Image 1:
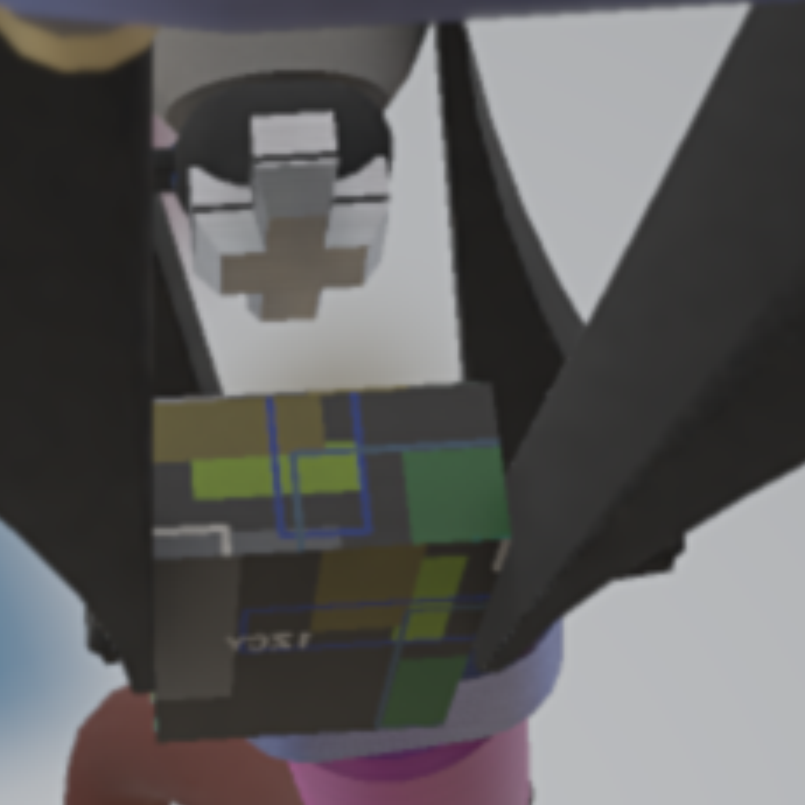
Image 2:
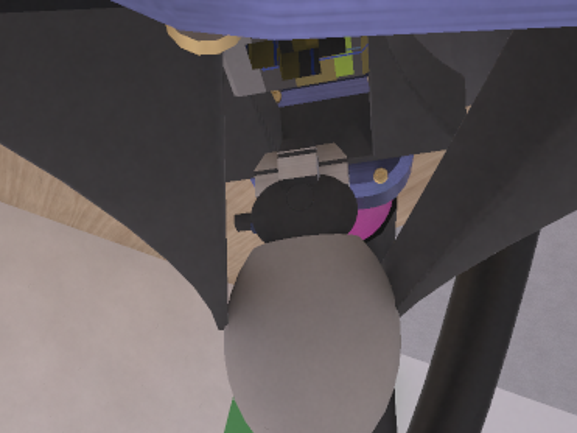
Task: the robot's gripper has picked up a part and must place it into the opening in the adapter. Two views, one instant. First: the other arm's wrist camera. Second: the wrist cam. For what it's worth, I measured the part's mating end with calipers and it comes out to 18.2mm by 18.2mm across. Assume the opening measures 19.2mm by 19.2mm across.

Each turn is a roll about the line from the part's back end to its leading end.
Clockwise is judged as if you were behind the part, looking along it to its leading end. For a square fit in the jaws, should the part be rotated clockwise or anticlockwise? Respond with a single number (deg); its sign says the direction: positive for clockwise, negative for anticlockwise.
12

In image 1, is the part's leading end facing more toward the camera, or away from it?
toward

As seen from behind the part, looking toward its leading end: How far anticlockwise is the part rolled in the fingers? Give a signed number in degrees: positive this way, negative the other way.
12

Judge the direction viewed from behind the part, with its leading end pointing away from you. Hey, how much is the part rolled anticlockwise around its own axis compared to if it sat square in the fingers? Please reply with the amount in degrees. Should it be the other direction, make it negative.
12

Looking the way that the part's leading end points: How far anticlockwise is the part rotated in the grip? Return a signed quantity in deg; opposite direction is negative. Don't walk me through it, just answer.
12
